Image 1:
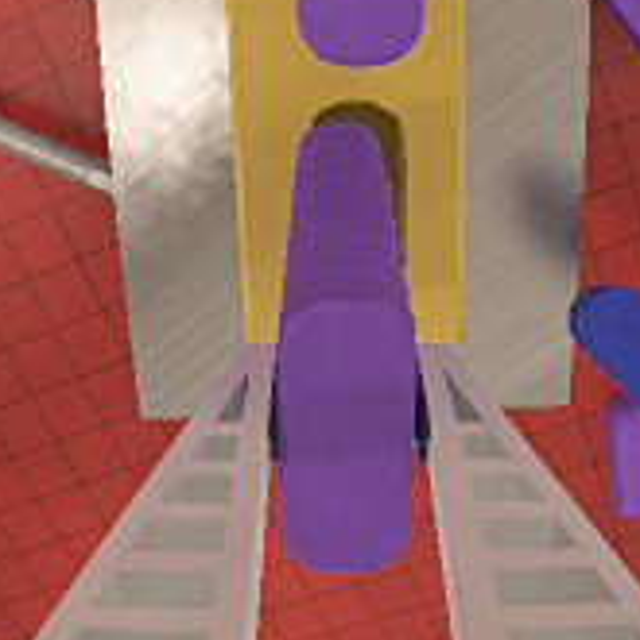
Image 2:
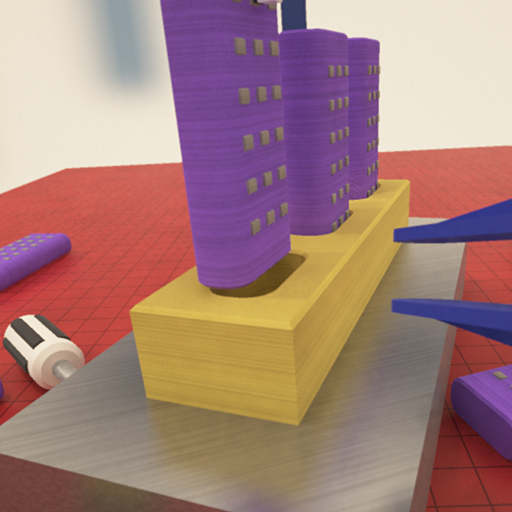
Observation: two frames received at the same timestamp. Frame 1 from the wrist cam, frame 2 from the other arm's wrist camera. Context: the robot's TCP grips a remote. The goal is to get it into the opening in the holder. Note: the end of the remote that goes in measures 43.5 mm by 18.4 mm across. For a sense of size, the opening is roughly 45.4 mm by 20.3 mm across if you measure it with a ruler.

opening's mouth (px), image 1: (356, 201)
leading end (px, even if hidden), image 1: (339, 214)
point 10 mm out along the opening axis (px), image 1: (357, 214)
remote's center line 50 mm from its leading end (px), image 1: (341, 300)
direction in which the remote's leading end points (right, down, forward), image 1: [-0.02, -0.45, 0.89]
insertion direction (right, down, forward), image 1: [-0.02, -0.45, 0.89]
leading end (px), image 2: (248, 266)
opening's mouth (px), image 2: (262, 270)
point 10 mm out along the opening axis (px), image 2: (260, 241)
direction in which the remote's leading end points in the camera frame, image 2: [0.05, 0.91, 0.41]
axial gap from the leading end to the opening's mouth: 2.1 mm
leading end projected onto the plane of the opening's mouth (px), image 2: (248, 271)
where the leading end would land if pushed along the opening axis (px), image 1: (339, 211)
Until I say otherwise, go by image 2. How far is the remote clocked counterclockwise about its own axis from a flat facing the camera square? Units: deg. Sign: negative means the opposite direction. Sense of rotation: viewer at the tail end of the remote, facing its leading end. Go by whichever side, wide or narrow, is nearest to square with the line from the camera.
-28
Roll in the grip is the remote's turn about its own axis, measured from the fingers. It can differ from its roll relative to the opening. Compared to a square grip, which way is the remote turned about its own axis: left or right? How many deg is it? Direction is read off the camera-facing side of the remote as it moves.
0 deg
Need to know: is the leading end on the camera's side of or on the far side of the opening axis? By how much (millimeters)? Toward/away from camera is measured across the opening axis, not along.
camera's side, 0.4 mm
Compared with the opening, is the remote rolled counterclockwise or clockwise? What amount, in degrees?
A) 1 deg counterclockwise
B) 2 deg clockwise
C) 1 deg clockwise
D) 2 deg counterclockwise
B
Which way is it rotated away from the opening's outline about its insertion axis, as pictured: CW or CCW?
CW
